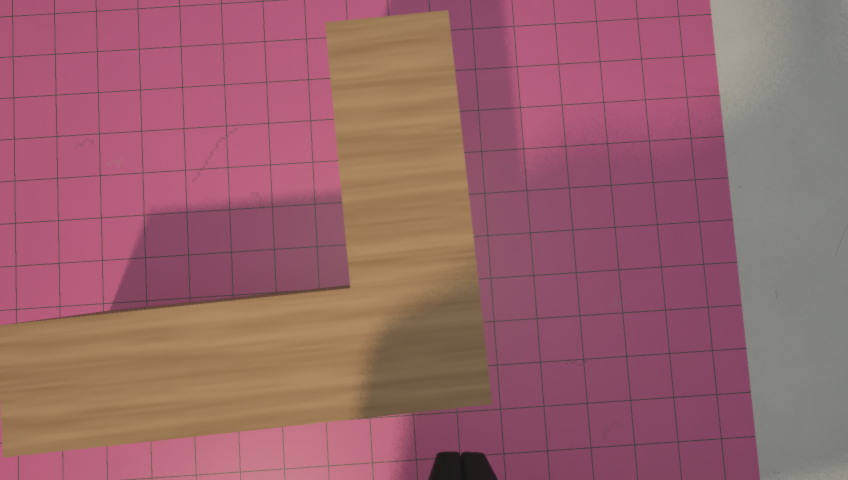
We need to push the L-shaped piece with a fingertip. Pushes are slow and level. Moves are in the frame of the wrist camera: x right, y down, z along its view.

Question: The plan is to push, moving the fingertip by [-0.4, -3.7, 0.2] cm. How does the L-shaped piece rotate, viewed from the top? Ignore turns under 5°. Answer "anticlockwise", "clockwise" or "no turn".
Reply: anticlockwise
